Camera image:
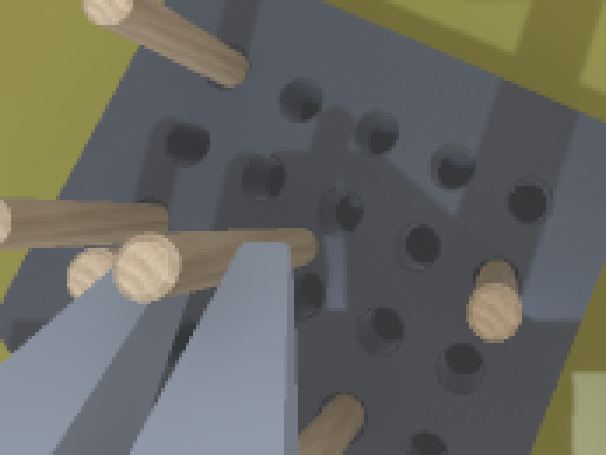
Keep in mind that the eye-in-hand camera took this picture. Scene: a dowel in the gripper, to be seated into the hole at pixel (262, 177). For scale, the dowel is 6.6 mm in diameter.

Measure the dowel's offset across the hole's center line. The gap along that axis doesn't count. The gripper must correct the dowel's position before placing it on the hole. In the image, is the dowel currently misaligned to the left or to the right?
To the right
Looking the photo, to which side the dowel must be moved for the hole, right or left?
Left
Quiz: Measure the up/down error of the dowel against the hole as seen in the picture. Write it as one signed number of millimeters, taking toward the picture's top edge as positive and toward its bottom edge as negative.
-12 mm
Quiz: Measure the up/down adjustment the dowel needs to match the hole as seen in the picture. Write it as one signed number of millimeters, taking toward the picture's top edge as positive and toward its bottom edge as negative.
+12 mm
